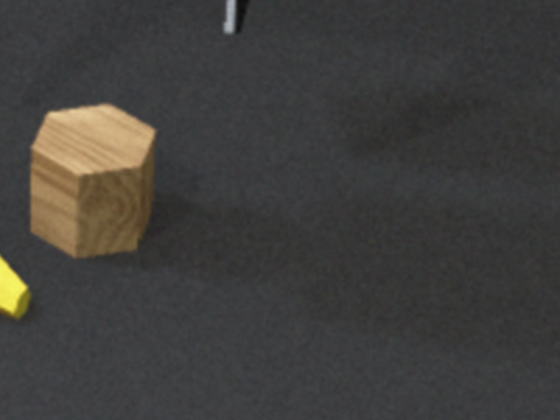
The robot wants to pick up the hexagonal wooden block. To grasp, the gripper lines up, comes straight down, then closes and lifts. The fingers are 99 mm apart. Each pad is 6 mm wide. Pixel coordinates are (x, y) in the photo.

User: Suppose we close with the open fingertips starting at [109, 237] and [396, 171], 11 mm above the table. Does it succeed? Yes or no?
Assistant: No
